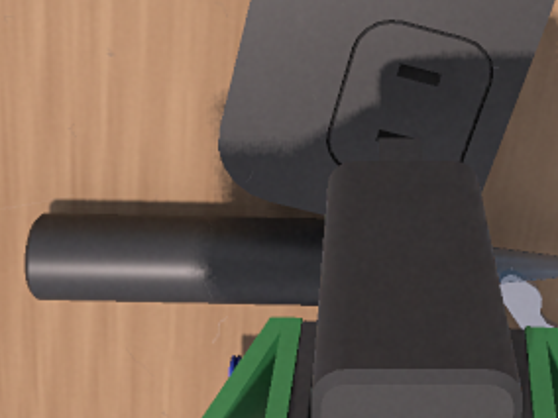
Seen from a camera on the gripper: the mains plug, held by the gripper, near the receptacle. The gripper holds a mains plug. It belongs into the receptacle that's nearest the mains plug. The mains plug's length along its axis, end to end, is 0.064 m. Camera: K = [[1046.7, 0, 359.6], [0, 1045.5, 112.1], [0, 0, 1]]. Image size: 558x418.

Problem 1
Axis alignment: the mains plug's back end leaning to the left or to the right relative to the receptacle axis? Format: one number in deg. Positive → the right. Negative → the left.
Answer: 1
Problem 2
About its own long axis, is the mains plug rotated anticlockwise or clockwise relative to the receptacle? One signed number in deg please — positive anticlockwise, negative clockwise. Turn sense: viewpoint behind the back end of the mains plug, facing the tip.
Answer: 16
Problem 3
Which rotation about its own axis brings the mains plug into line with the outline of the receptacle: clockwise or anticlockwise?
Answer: clockwise
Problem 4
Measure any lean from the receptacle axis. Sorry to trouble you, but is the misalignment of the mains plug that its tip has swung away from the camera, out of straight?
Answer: Yes
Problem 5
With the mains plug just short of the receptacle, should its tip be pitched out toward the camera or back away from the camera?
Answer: Out toward the camera
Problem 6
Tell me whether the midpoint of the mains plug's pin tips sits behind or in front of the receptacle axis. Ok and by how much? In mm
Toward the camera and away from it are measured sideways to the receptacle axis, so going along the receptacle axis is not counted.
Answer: behind, 3.0 mm
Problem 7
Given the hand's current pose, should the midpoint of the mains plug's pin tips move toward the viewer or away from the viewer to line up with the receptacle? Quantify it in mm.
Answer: toward, 3.0 mm
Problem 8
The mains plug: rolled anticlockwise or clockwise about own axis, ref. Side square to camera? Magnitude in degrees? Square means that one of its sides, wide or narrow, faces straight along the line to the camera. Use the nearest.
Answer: clockwise, 3°
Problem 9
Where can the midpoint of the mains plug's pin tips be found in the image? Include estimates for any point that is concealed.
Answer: (399, 179)
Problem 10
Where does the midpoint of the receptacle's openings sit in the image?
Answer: (408, 108)
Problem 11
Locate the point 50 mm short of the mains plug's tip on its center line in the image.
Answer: (410, 390)
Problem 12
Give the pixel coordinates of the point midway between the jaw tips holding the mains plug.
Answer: (412, 352)
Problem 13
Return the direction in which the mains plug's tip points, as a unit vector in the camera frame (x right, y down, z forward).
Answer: [0.01, -0.40, 0.92]
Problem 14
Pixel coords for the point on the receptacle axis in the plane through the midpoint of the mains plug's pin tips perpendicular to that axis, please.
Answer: (410, 161)
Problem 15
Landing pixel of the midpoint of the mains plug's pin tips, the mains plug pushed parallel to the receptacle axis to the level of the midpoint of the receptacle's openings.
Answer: (398, 124)
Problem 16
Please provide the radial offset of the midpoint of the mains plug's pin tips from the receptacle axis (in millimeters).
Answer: 3.5 mm
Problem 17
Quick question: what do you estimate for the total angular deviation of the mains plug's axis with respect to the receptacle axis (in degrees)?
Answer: 3°
